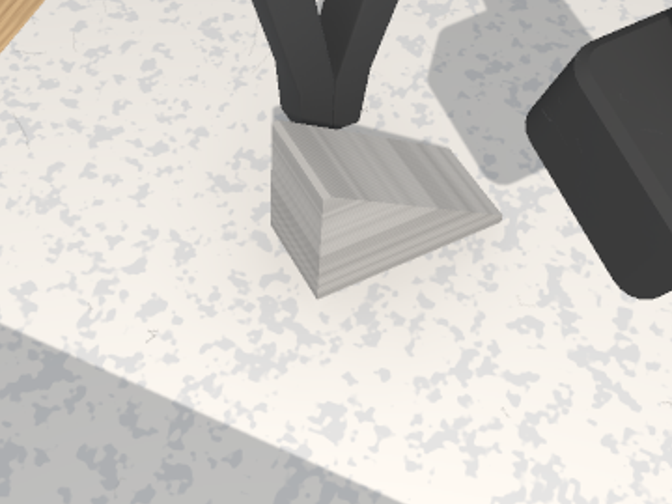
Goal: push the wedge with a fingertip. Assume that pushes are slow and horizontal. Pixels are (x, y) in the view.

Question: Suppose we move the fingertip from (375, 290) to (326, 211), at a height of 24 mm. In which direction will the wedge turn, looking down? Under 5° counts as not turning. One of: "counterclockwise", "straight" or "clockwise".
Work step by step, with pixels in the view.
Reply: In the view, it goes mostly up.
The center of mass is at (363, 201). Projected to the push's height, it's at (365, 178).
The push's line passes left of the center of mass.
Pushing up, left of the center of mass, turns it clockwise.
Answer: clockwise
